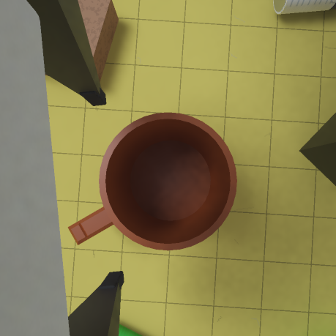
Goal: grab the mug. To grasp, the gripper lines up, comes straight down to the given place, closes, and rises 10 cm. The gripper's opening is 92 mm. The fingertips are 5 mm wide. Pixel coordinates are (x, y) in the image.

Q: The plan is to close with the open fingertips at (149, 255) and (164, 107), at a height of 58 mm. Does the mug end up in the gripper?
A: Yes
